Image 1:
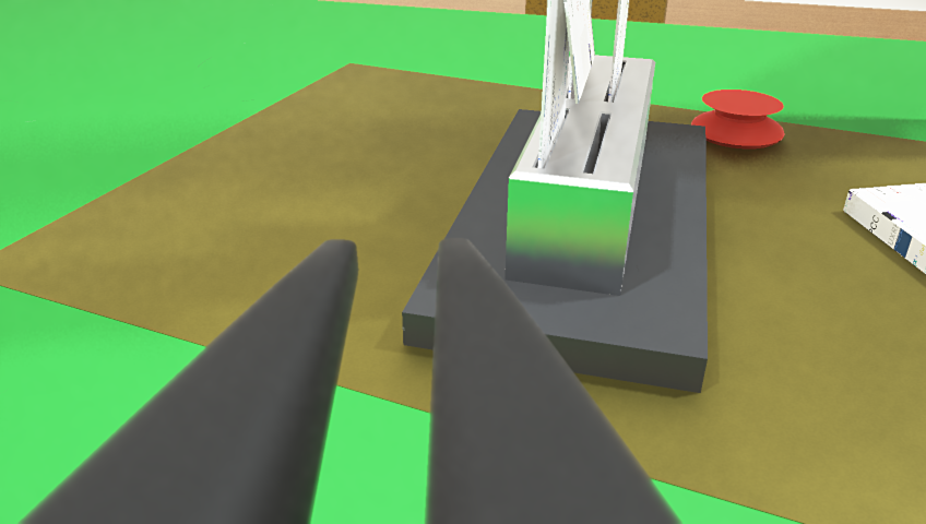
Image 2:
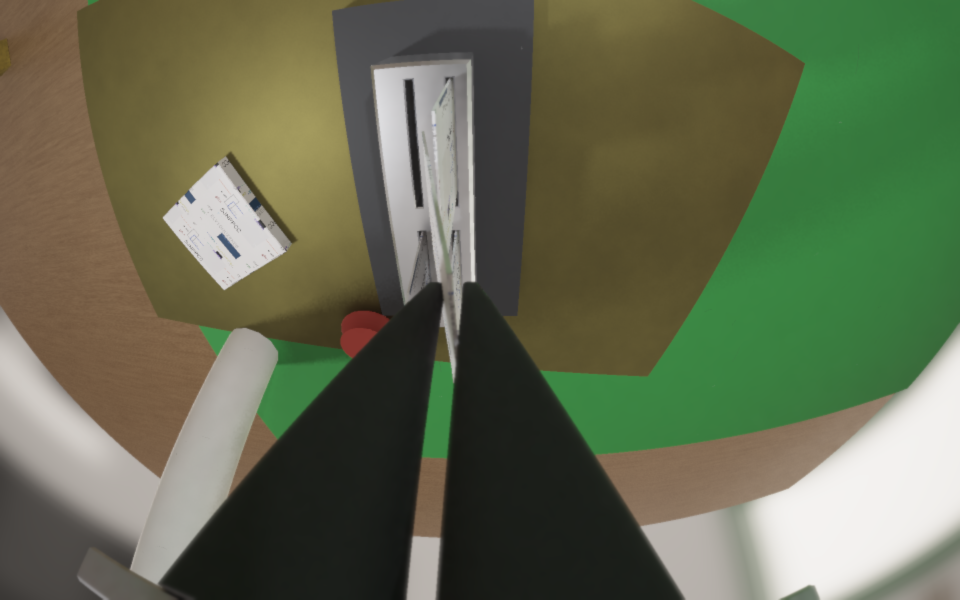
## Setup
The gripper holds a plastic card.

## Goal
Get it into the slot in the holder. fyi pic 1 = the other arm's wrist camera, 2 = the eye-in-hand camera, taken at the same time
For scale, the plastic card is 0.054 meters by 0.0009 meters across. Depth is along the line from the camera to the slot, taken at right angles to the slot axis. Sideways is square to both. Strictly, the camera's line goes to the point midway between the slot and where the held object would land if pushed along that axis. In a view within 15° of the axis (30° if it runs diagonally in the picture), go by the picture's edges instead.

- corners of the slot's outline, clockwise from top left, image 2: x=404, y=80, x=412, y=79, x=422, y=207, x=415, y=207
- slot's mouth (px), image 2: x=413, y=147
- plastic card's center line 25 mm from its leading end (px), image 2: x=434, y=230
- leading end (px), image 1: x=586, y=78
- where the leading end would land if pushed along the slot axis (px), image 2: x=433, y=181
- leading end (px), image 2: x=429, y=198
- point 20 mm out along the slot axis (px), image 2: x=404, y=165
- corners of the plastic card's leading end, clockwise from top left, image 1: x=592, y=57, x=594, y=57, x=578, y=102, x=576, y=102
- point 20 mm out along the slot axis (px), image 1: x=603, y=82
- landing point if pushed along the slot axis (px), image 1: x=582, y=122
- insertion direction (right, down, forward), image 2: [0.00, -0.65, 0.76]
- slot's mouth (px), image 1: x=597, y=139
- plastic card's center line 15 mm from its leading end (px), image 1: x=581, y=35
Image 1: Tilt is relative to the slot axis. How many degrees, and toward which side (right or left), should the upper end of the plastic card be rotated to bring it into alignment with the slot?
10.6° to the right
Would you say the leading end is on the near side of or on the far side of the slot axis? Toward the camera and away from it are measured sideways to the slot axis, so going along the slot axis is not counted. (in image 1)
far side
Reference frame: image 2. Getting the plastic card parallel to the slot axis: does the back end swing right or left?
left
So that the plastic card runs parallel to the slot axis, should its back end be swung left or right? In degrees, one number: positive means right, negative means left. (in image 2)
-9.5
